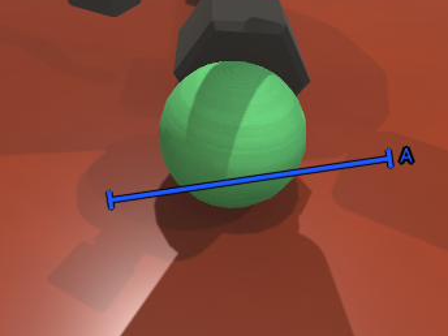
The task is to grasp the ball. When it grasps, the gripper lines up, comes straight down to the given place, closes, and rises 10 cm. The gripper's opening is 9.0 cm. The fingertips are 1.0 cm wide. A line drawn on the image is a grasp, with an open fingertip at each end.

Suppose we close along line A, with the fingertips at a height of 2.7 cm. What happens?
It slips out as the fingers close.
